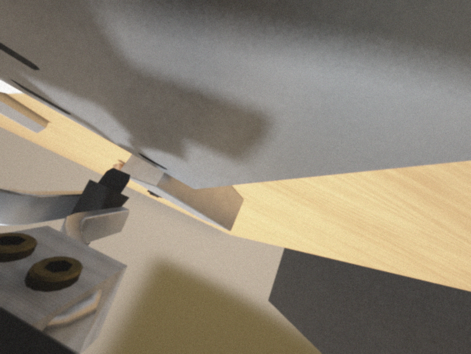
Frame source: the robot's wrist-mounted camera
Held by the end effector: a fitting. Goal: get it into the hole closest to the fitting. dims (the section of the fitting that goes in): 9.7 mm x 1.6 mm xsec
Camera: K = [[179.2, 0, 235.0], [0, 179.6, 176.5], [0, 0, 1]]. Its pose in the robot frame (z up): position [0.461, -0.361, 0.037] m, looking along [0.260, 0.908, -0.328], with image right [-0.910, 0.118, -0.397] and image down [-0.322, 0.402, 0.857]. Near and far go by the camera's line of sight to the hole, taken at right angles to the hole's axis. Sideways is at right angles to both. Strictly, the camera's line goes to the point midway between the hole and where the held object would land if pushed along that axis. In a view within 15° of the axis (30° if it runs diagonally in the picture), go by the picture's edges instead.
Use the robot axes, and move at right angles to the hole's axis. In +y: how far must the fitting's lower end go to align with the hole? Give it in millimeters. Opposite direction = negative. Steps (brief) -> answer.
Move right ≈ 6.6 mm, along [-0.73, 0.68, 0.00]
Move away from the camera ≈ 0.4 mm, along [0.68, 0.73, 0.00]
y: 6.6 × 0.68 + 0.4 × 0.73 = 4.8 mm
Answer: 4.8
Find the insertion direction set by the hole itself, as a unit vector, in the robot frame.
[0.00, 0.00, -1.00]
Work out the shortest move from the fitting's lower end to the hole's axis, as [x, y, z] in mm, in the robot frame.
[-4.5, 4.8, 0.0]
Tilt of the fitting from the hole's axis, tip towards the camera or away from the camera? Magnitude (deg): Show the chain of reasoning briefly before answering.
If it were straight, the fitting would be seen about 85° from end-on
It's seen about 84° from end-on
Its rear end leans 85 - 84 = 1° towards the camera, so its tip points away from the camera
Answer: away, 1°
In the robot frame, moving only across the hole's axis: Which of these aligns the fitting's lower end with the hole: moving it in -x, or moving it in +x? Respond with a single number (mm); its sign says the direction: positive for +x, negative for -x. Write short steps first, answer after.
Move right ≈ 6.6 mm, along [-0.73, 0.68, 0.00]
Move away from the camera ≈ 0.4 mm, along [0.68, 0.73, 0.00]
x: 6.6 × -0.73 + 0.4 × 0.68 = -4.5 mm
Answer: -4.5
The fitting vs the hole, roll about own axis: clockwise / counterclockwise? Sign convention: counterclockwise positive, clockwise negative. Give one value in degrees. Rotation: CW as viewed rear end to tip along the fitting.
36
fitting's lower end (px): (122, 171)
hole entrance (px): (153, 162)
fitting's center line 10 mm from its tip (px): (104, 197)
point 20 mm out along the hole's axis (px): (121, 209)
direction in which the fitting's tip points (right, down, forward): [0.39, -0.86, 0.34]
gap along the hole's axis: 8.6 mm
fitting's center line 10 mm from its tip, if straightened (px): (104, 197)
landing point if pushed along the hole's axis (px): (136, 152)
